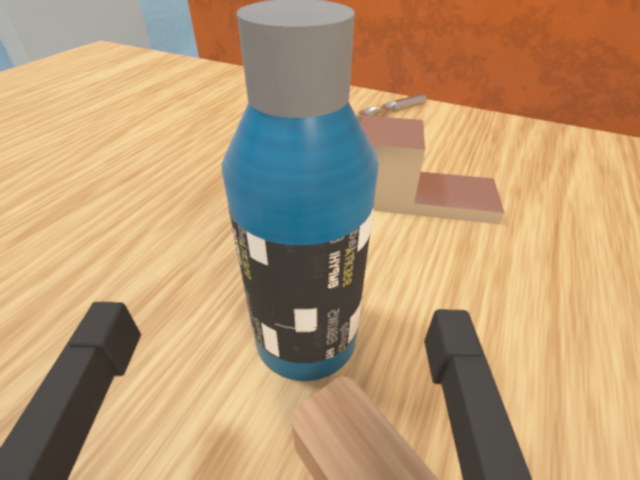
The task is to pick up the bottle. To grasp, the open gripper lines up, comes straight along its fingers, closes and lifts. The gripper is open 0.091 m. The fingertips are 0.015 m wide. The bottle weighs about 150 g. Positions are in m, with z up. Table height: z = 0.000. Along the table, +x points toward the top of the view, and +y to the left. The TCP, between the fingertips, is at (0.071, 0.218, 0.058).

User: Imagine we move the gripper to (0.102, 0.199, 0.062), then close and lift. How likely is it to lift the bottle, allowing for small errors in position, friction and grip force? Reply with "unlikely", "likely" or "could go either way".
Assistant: likely

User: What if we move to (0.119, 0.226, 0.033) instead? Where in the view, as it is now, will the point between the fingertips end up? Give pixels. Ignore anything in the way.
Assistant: (273, 264)

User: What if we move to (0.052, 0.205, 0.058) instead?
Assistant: (322, 380)

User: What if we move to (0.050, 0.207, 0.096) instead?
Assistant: (316, 300)

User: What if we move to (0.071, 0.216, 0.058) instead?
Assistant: (285, 322)

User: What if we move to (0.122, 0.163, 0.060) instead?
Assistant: (424, 214)

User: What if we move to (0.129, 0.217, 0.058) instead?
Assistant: (293, 208)

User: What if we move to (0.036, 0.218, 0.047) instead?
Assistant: (273, 459)

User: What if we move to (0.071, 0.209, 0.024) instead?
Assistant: (310, 376)
